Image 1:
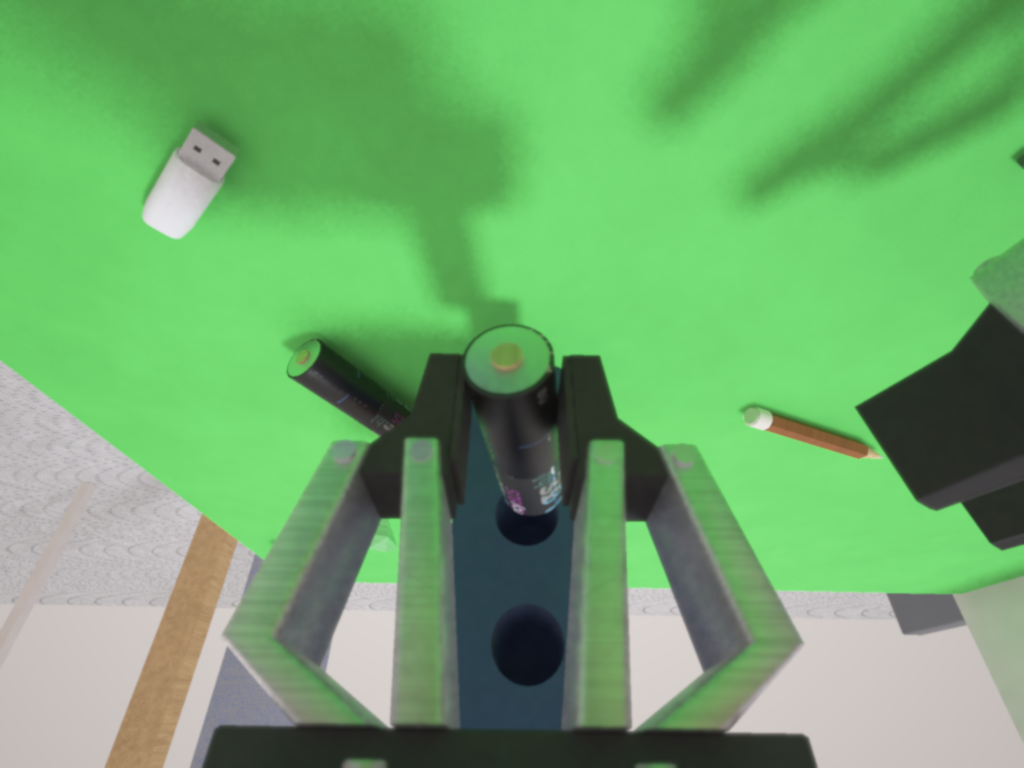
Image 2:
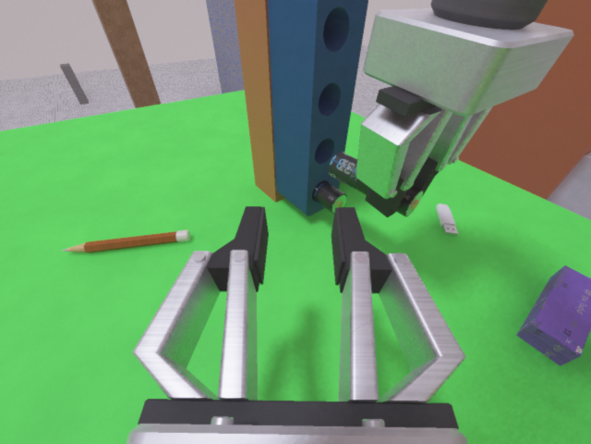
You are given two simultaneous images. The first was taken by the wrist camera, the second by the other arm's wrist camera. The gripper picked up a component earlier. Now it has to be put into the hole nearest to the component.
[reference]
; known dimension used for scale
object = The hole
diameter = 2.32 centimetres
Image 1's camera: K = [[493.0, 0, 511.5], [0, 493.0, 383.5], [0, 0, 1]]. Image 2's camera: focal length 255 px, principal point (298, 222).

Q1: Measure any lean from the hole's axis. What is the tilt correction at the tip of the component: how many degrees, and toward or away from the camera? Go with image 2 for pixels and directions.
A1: 3° away from the camera

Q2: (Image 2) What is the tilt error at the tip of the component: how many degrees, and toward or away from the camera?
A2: 3° toward the camera

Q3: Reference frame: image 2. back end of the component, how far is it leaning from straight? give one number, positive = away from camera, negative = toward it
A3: +3°

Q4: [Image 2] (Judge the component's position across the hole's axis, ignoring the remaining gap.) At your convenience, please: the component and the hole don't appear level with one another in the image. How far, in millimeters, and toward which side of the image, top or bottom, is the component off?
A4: Toward the bottom, 4 mm

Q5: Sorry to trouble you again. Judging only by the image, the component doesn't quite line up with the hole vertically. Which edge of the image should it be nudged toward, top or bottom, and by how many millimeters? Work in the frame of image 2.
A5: Top, 4 mm

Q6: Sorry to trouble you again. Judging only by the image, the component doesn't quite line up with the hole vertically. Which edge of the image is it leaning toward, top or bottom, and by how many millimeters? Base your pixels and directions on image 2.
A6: Bottom, 4 mm

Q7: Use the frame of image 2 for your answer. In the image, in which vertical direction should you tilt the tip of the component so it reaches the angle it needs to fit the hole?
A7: Up
